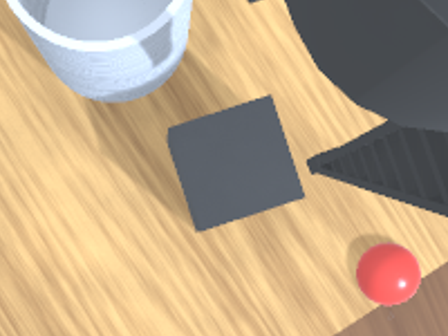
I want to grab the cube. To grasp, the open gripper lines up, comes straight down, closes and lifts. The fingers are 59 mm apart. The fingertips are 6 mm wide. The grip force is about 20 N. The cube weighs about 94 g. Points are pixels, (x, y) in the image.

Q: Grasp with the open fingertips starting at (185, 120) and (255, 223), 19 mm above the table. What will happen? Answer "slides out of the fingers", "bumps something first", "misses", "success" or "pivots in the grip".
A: success
